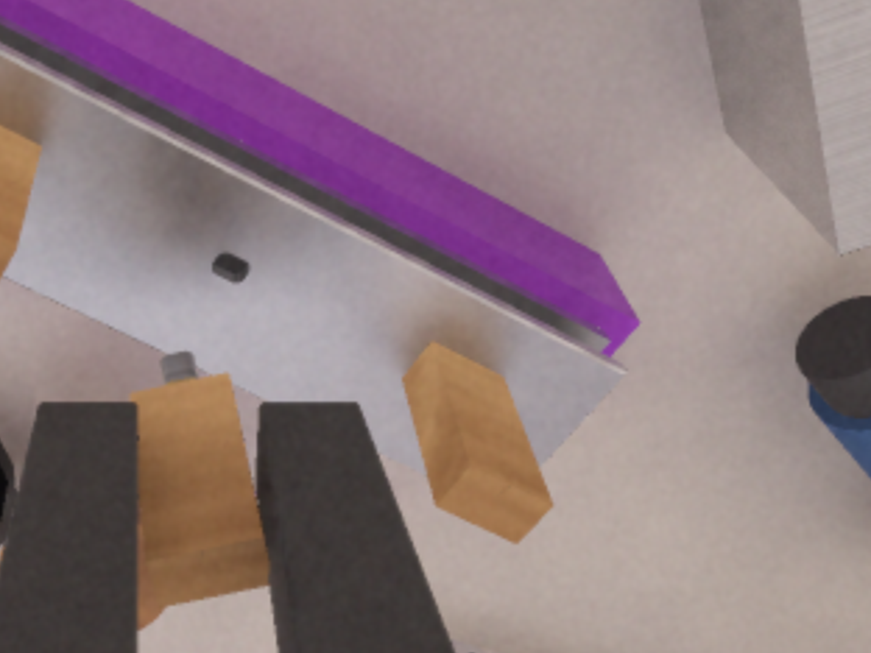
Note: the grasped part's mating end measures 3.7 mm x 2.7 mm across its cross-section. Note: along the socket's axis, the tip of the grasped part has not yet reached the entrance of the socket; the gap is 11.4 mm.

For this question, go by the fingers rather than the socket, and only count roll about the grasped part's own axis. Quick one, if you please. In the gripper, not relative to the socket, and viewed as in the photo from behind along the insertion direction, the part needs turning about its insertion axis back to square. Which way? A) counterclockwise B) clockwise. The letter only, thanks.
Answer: B
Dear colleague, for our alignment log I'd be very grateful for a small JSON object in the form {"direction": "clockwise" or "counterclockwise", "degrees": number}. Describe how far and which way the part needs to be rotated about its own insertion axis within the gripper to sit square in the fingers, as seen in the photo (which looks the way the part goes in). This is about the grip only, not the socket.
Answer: {"direction": "clockwise", "degrees": 12.1}
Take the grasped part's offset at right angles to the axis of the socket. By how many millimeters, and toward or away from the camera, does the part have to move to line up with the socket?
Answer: 4.9 mm toward the camera.
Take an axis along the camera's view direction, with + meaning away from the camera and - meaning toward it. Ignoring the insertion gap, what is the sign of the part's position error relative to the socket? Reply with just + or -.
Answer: +
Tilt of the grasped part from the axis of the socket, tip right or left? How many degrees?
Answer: 5.6° left
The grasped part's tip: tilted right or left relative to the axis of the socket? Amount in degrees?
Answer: 5.6° left
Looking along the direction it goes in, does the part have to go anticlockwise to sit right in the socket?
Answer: No
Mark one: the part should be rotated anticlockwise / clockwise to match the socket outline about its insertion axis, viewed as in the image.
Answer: clockwise
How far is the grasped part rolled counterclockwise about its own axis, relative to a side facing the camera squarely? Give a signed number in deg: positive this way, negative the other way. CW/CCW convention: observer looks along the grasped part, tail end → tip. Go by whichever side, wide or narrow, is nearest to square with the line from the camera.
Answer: 4.2
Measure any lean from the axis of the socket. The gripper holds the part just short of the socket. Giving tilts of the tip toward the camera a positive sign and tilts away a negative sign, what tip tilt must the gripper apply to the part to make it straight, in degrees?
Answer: -3.7°
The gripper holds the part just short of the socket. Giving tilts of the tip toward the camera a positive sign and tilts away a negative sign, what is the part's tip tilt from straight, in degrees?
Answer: +3.7°
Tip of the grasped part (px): [178, 362]
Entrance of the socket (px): [230, 268]
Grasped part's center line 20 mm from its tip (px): [198, 491]
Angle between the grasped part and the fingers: 7.8°
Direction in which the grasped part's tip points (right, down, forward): [-0.07, -0.56, 0.82]
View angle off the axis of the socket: 29.7°
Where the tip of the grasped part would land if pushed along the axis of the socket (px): [178, 306]
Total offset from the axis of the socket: 7.8 mm
